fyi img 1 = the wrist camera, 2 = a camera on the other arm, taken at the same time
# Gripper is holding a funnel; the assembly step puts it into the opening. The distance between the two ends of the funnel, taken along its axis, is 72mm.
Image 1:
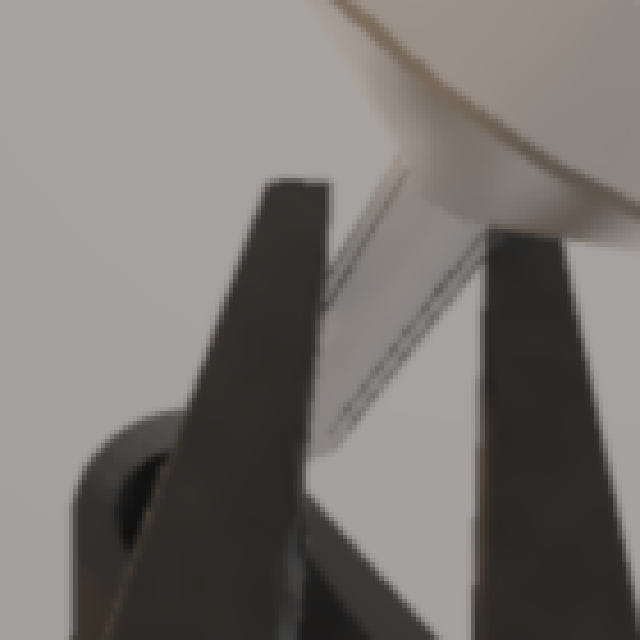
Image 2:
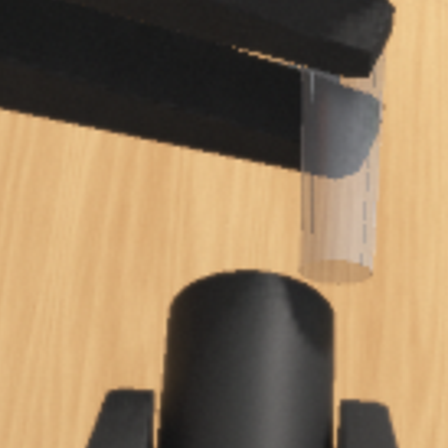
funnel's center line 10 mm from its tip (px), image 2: (340, 155)
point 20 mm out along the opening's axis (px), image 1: (204, 311)

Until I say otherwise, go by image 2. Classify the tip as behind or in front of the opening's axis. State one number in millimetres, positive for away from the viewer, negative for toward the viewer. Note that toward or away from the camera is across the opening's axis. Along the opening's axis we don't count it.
-5

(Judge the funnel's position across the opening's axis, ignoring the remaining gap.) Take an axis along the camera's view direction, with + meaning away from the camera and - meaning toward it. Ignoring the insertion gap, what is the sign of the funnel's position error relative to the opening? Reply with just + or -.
-
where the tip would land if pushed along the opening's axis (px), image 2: (335, 282)

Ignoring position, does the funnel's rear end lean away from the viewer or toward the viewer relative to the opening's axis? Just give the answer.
toward

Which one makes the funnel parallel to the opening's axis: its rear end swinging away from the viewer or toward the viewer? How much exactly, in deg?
away, 16 degrees
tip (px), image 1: (301, 413)
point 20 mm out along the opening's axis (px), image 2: (262, 129)
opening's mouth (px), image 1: (191, 511)
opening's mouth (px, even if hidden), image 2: (251, 319)
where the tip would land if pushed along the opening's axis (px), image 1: (300, 422)

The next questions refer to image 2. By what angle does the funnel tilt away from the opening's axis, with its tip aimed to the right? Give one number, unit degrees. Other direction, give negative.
0
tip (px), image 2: (335, 272)

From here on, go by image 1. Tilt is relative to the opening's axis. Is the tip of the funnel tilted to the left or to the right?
The tip is tilted to the left.
